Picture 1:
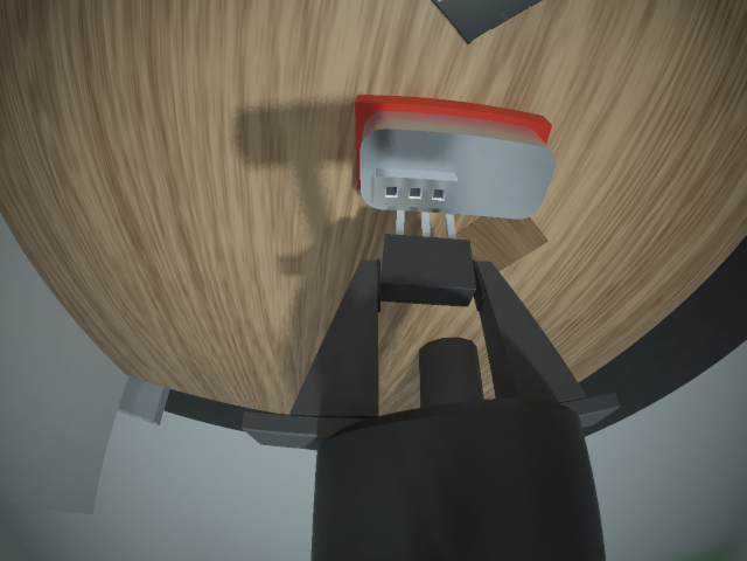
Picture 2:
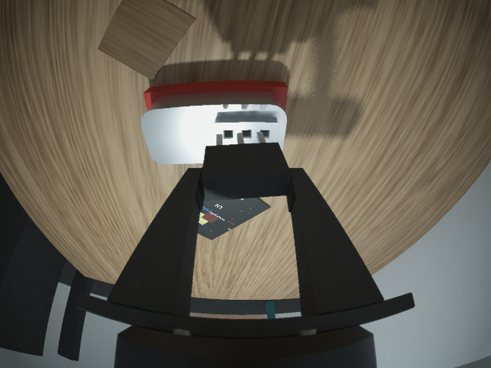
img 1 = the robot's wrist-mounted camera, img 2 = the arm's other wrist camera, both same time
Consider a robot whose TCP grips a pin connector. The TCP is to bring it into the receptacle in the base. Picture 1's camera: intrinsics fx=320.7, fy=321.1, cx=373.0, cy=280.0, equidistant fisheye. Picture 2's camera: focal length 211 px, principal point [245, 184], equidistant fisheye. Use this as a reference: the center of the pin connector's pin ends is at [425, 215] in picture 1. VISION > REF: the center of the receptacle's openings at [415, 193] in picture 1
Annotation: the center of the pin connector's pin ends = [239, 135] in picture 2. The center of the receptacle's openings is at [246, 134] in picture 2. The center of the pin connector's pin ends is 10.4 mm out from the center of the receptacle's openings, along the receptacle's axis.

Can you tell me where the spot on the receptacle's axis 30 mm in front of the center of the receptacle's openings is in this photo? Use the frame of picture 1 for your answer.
[419, 232]
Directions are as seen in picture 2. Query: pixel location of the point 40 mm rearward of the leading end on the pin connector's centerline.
[245, 177]
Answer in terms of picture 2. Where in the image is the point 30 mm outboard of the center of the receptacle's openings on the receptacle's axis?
[248, 162]
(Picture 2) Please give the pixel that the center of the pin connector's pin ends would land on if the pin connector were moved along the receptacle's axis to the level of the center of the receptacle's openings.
[239, 127]
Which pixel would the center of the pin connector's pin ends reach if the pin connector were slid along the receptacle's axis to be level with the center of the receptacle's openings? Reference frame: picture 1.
[423, 202]
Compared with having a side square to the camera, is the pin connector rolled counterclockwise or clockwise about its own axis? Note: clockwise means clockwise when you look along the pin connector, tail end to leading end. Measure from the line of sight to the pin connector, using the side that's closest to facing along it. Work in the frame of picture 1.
Clockwise
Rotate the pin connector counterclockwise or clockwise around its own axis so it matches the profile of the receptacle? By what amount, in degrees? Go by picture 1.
Clockwise, 1 degree
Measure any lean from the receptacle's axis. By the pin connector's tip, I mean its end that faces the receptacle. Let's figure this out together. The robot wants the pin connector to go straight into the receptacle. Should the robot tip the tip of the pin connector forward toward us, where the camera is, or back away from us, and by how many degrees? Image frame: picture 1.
Back away from us, 3 degrees.
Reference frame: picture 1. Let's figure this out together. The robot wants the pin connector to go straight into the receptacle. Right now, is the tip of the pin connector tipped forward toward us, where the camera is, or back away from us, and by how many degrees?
Forward toward us, 3 degrees.
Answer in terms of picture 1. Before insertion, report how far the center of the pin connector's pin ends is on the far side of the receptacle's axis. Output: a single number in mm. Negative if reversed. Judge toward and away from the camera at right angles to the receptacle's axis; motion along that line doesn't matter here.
6.3
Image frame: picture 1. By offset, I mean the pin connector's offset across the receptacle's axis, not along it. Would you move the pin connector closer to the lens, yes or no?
Yes
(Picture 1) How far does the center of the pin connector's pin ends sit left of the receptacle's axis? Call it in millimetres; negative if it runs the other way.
-3.5
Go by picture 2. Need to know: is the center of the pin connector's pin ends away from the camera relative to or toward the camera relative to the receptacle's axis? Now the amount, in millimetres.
Toward, 5.7 mm
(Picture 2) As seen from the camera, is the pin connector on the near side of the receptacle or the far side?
near
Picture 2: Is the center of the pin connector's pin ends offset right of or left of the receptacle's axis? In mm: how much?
Left, 4.4 mm
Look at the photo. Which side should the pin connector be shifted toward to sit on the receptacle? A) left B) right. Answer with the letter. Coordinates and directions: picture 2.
B
